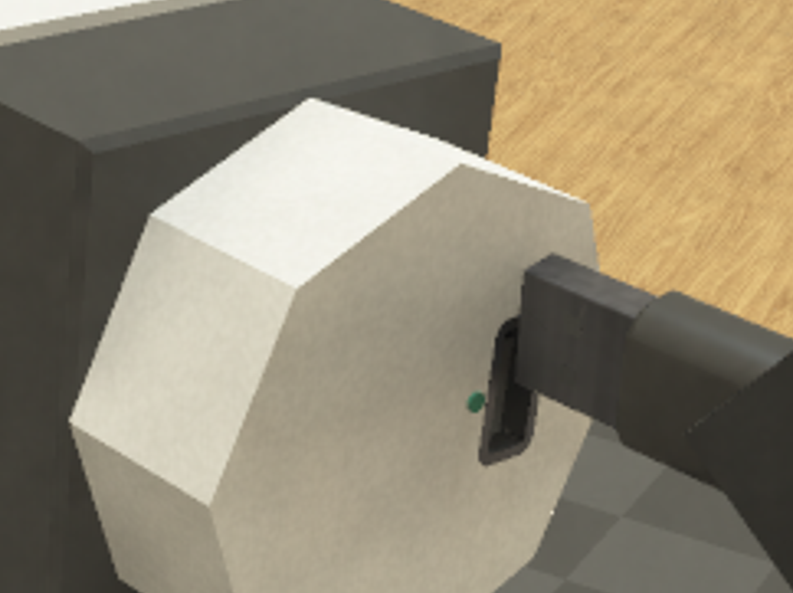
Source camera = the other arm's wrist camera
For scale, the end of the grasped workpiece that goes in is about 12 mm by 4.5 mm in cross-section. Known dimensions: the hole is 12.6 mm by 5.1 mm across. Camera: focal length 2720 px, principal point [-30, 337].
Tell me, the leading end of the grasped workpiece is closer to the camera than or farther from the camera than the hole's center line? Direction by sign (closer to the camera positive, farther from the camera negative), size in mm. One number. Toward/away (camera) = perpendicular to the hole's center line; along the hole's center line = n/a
3

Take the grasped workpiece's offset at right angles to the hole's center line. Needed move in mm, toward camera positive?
-3 mm

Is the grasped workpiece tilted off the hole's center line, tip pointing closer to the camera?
yes

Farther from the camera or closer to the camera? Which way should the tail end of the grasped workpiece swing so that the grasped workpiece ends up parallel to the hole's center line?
closer

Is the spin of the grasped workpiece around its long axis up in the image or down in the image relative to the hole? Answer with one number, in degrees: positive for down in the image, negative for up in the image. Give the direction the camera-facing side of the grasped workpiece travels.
9

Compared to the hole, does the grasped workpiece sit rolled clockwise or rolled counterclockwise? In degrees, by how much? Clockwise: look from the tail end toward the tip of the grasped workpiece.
counterclockwise, 9°

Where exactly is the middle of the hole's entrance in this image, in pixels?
[514, 387]

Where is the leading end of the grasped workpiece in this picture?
[532, 317]

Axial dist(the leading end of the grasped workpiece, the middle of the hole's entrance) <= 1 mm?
yes

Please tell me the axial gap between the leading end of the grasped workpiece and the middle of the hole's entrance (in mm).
1 mm

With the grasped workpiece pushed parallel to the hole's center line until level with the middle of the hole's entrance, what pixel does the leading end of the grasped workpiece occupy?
[526, 315]
